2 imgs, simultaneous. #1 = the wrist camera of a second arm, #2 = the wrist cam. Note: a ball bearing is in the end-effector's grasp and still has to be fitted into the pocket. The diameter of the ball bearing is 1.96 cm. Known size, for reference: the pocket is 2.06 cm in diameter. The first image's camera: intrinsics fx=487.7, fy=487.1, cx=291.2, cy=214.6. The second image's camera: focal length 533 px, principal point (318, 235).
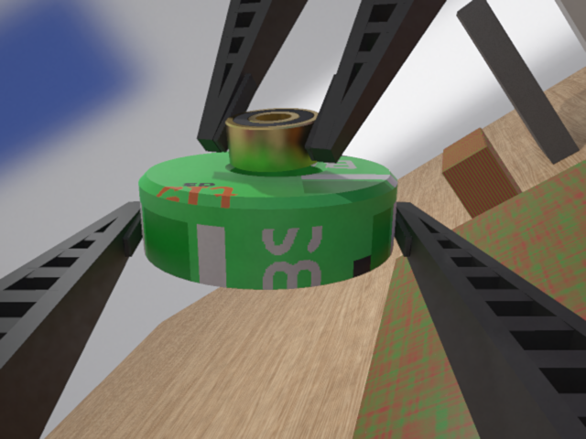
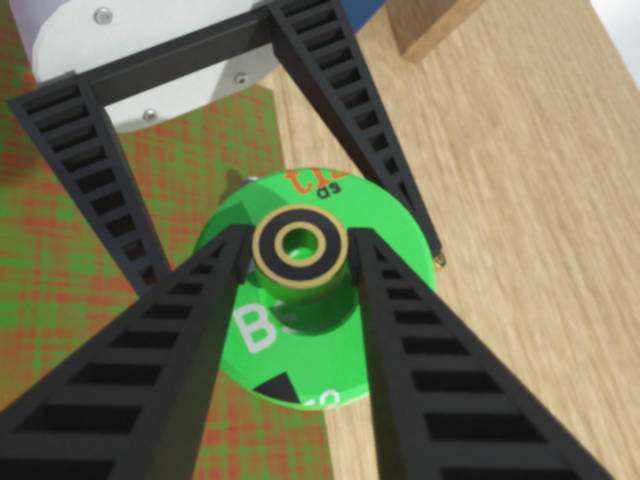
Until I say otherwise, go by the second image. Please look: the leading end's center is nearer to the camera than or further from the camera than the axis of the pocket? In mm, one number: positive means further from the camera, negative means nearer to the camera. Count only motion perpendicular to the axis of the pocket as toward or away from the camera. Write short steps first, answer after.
The second image: leading end at (300, 262), pocket at (309, 284)
The first image: leading end at (276, 157), pocket at (276, 166)
Let g be the gap along the axis, d the offset away from the second image's camera, and s the offset to the right in the second image
s ≈ -1.9 mm
In the second image it looks 4.6 mm out along the axis: 0.29 g + 0.96 d + 0.03 s = 4.6
In the first image it looks 1.9 mm out along the axis: 0.98 g - 0.16 d + 0.08 s = 1.9
Solving: g = 2.8 mm, d = 4.0 mm
So: 4.0
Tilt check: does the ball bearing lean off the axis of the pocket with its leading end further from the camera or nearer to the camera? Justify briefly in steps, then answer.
Leading end at (300, 262)
10 mm back along its center line: (300, 239)
If it were straight, that would be at (299, 246)
The difference has a component of 6.3 px further from the camera
At about 4.72 px/mm, that's 6.3 / 4.72 = 1.3 mm
Its back end leans asin(1.3 / 10) = 7° that way, so its leading end points nearer to the camera
So: nearer
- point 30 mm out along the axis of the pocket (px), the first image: (276, 20)
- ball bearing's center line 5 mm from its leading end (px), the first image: (274, 133)
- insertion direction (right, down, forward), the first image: [-0.01, 0.96, 0.28]
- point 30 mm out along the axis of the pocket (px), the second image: (310, 231)
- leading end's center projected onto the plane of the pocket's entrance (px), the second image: (300, 266)
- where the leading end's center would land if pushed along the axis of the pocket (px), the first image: (276, 170)
